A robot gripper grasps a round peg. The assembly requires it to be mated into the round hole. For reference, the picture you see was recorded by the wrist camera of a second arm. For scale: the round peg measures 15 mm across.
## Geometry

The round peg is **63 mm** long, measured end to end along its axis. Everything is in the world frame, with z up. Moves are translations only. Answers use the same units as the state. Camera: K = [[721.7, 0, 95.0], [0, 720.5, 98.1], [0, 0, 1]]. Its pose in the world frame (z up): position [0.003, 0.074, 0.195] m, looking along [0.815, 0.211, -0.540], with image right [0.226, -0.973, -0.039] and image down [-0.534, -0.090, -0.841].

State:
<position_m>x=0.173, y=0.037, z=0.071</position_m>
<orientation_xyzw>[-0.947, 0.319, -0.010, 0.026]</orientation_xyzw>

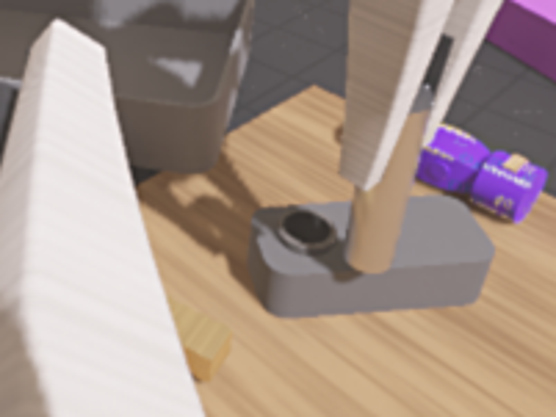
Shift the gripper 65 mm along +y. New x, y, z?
x=0.173, y=0.102, z=0.071
